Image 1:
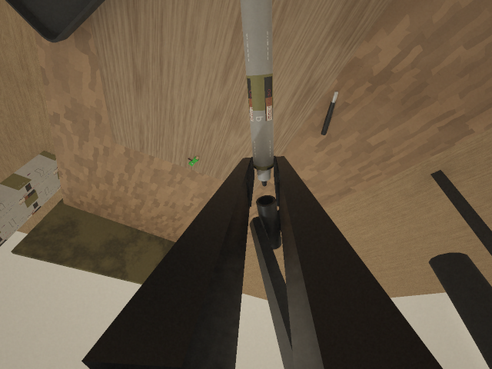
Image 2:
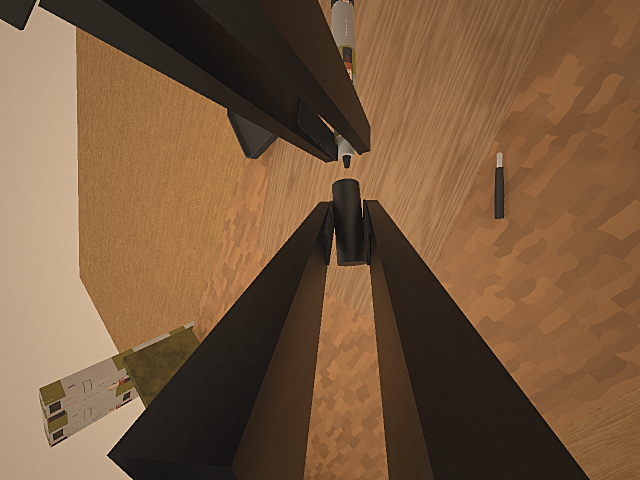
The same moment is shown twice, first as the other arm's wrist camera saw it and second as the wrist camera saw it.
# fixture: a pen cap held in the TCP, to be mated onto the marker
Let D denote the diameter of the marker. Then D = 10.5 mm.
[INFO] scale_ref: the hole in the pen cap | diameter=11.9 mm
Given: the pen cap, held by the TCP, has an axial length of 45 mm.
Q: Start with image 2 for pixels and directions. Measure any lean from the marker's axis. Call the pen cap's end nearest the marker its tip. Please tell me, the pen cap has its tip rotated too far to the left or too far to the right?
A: Too far to the left.
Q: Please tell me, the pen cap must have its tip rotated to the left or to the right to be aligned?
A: To the right.
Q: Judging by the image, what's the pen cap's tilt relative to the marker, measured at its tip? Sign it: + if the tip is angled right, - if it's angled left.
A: -3°
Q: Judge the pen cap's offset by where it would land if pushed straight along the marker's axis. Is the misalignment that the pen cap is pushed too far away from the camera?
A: No
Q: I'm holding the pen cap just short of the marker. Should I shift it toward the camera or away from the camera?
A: I should shift it away from the camera.
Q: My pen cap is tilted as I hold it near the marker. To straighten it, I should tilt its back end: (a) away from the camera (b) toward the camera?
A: a
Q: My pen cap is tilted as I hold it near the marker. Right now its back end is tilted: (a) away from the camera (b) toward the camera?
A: b
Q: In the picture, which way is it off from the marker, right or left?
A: left
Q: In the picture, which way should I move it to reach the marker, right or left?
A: right
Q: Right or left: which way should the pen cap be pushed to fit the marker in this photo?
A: It should be pushed to the right.
